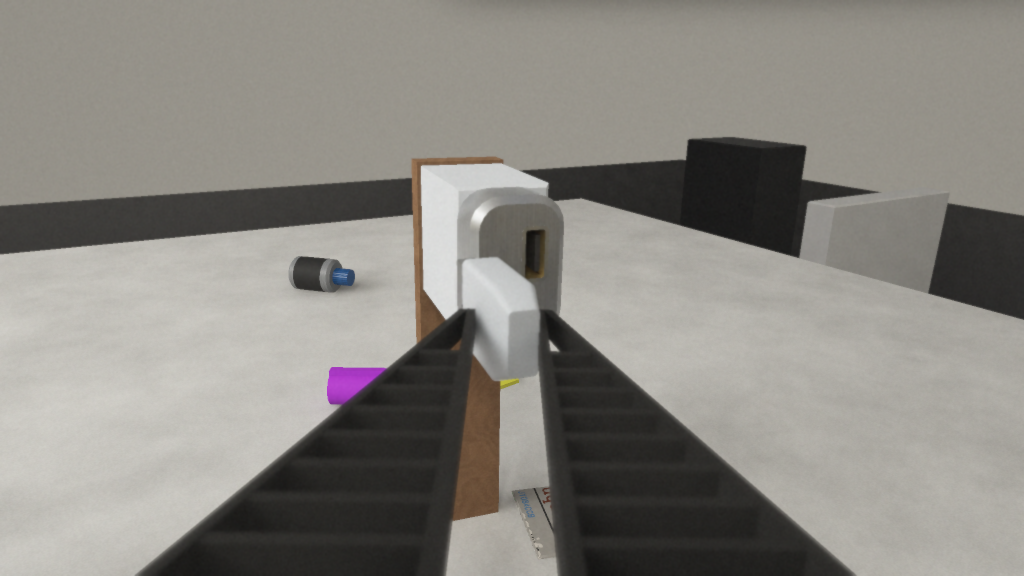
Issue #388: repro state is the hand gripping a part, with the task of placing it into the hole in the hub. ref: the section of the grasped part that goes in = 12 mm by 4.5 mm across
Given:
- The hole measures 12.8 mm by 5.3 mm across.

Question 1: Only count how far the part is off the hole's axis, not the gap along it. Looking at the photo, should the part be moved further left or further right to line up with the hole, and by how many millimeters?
Further right, 23 mm
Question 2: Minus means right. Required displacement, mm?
-23 mm
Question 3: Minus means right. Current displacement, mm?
23 mm
